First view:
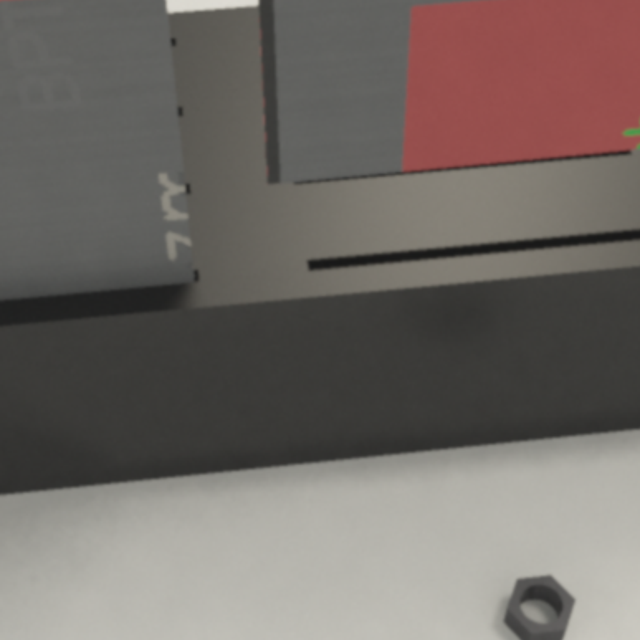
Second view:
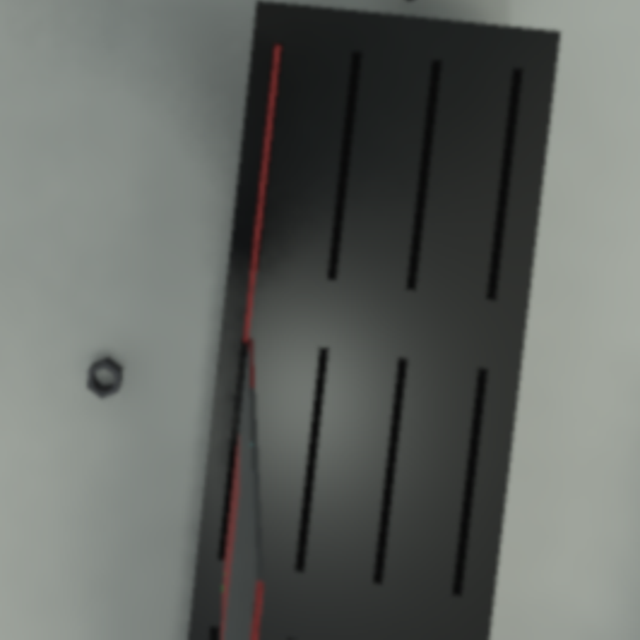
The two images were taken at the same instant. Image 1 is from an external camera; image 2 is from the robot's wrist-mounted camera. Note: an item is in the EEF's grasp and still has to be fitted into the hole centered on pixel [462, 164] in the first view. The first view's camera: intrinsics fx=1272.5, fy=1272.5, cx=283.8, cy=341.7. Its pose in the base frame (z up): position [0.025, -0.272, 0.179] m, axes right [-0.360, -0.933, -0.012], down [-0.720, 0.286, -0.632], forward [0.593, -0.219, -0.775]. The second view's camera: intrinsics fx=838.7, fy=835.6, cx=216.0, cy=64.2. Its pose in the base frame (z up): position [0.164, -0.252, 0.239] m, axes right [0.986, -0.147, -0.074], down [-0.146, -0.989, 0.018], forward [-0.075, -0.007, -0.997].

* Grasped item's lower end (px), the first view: [455, 165]
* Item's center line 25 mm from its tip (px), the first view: [470, 15]
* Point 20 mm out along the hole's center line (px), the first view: [475, 65]
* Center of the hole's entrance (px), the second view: [311, 460]
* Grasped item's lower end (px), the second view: [238, 458]
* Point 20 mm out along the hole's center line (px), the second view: [315, 505]
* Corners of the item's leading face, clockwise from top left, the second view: [248, 344], [252, 345], [228, 571], [224, 570]
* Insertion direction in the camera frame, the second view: [0.07, -0.02, 1.00]
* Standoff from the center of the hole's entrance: 17 mm
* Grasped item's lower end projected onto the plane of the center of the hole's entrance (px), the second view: [241, 424]
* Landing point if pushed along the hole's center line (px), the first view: [445, 247]
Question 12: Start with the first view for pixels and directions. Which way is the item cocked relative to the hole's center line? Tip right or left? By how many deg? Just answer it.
Right, 1 degree
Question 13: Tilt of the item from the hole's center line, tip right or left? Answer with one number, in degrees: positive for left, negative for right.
-1
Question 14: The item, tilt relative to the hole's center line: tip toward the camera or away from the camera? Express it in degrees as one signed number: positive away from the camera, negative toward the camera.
-2
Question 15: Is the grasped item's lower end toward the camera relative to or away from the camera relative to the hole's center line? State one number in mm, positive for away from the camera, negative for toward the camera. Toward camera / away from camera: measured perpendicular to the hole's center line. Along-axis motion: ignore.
-19
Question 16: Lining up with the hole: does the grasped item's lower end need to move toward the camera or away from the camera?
Away
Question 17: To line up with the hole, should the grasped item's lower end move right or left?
Right
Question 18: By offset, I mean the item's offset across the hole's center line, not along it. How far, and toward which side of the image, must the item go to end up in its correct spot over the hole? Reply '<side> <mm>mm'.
right 1mm
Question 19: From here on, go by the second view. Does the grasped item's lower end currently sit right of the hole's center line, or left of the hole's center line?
Left
